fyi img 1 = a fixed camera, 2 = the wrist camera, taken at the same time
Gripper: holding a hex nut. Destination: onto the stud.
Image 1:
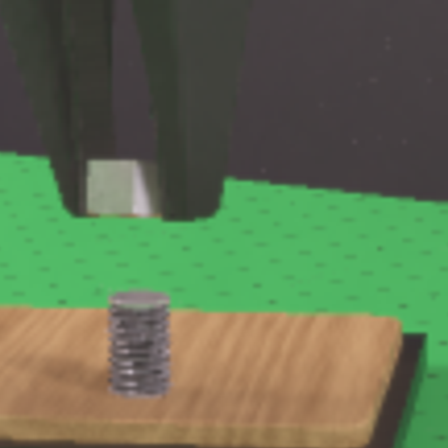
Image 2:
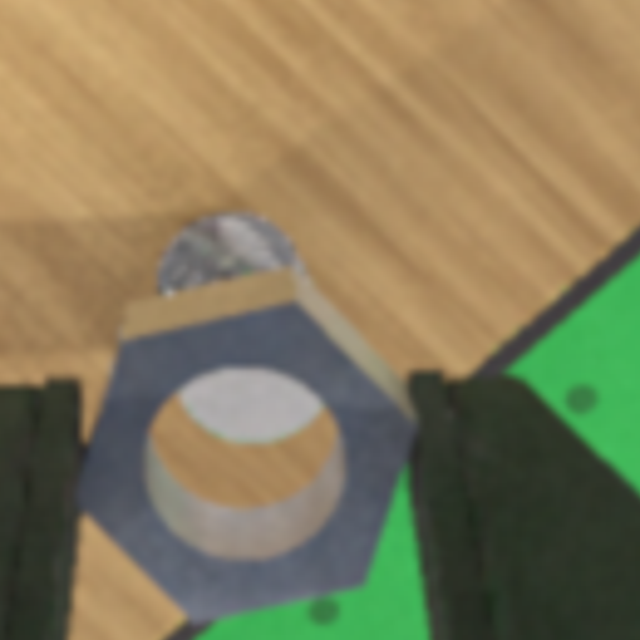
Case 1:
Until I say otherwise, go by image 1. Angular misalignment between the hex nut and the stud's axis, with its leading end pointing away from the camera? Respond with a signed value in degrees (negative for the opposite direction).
-11

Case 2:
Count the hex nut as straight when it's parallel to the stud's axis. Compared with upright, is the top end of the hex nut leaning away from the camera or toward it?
away
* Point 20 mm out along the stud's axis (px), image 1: [136, 136]
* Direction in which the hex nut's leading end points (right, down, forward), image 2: [0.05, -0.21, 0.98]
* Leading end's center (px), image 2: [243, 419]
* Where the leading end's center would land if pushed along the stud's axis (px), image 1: [143, 291]
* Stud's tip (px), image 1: [138, 296]
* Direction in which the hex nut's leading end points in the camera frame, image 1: [-0.05, 1.00, 0.00]
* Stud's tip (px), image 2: [257, 374]
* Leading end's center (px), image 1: [142, 217]
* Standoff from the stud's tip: 9 mm
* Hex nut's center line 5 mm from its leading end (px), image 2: [244, 452]

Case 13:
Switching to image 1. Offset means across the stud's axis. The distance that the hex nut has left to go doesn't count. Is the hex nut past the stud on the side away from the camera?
Yes

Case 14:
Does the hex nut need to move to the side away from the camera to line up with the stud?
No
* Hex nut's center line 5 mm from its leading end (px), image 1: [144, 177]
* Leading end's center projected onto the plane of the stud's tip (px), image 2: [220, 334]

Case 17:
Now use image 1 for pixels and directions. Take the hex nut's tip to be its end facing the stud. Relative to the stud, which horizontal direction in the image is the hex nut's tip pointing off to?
Left

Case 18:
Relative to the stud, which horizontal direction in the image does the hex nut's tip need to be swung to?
Right
